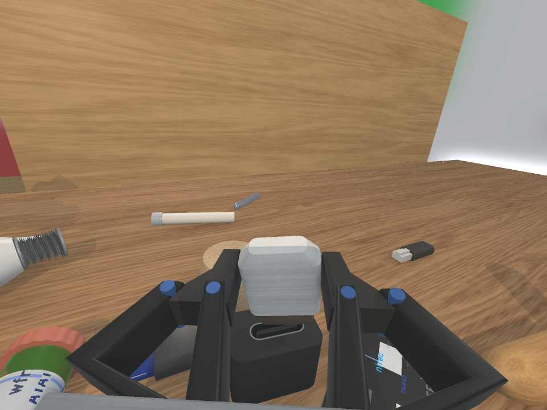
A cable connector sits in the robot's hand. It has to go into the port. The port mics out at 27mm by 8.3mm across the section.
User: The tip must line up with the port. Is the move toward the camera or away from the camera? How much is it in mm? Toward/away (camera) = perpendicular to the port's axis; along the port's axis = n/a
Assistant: Away, 1.8 mm
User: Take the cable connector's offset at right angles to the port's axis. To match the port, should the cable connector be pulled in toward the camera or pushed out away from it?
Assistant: Pushed out
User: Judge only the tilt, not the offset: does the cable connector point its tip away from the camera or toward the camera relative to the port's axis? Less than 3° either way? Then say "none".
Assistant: Away
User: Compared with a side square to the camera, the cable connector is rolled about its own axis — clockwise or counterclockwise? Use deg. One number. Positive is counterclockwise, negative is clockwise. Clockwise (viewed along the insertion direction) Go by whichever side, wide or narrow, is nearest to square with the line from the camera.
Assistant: -6
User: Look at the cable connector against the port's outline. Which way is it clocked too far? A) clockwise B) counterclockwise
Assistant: A
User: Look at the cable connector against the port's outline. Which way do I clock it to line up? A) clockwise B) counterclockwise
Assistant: B
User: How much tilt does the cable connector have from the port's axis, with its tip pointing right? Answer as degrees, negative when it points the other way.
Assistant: +7
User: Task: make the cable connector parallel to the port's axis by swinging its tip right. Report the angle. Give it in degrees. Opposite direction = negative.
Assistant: -7
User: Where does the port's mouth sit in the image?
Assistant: (277,327)
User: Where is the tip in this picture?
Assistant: (286,316)
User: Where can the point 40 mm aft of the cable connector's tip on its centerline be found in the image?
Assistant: (279,260)
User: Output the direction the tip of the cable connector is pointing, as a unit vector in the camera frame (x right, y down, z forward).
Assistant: [0.10, 0.82, 0.57]
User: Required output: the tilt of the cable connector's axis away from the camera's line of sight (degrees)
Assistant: 30°
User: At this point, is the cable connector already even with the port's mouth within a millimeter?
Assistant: No
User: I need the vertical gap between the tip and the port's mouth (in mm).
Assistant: 9.7 mm
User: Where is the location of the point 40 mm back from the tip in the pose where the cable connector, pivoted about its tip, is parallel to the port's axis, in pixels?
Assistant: (293,245)
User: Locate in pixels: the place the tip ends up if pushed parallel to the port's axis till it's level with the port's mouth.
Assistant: (285,331)
